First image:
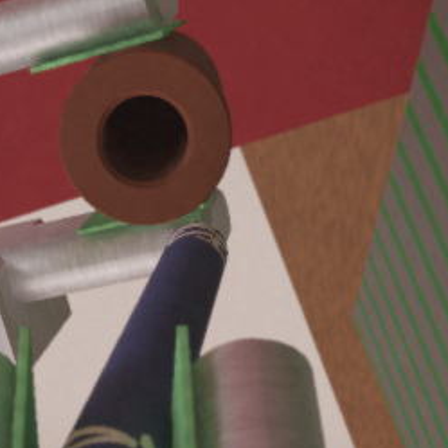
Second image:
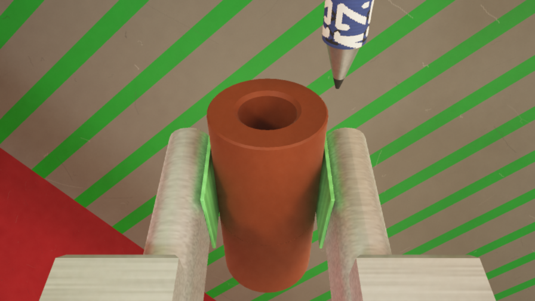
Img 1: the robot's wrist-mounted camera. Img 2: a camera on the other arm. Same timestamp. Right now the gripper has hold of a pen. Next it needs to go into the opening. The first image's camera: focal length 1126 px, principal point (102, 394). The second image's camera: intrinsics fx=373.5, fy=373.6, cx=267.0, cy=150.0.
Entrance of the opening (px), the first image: (144, 140)
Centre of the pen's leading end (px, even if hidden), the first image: (204, 233)
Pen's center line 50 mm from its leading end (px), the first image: (165, 333)
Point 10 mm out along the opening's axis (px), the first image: (142, 150)
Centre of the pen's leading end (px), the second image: (337, 87)
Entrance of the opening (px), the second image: (267, 108)
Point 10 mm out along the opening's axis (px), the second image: (267, 67)
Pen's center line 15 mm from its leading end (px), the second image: (345, 25)
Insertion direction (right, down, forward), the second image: [0.00, 0.75, 0.66]
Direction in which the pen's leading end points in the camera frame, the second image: [0.03, 0.68, 0.73]
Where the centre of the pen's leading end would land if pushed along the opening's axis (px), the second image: (336, 95)
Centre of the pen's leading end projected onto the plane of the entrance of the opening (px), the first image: (204, 230)

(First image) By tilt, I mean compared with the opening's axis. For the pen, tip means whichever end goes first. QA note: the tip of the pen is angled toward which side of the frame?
Right

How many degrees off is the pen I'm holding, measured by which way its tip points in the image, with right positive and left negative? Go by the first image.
6°

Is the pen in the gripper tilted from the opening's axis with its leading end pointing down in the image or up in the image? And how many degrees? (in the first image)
0°

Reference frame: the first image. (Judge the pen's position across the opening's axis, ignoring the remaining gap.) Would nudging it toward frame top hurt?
No
